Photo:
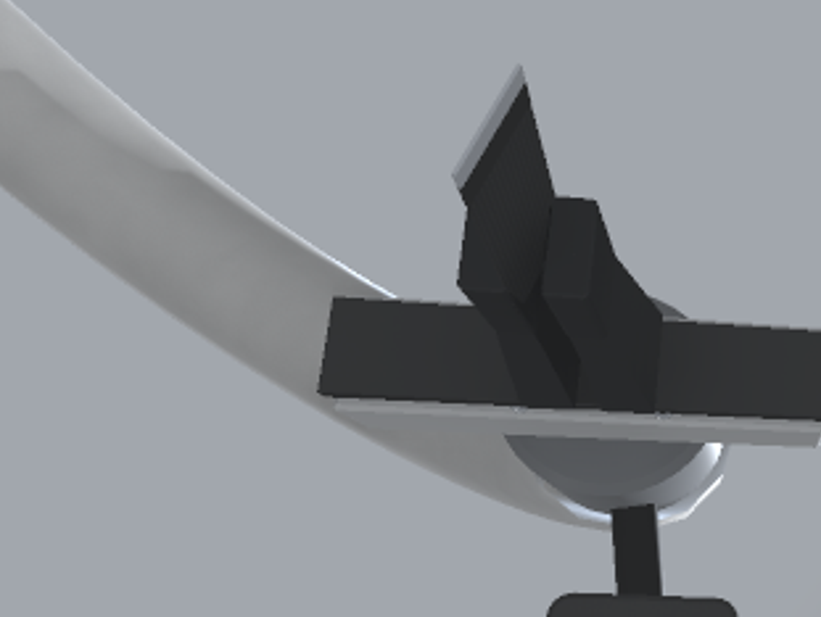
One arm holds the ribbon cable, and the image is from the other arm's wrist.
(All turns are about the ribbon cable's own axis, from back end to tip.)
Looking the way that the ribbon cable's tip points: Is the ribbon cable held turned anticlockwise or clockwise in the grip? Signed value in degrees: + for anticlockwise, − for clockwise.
19

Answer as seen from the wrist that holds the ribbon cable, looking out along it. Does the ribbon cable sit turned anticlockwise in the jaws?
Yes

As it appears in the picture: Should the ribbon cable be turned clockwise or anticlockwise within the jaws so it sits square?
Anticlockwise

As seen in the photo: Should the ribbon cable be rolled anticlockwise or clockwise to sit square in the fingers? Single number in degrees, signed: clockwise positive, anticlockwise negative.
-19
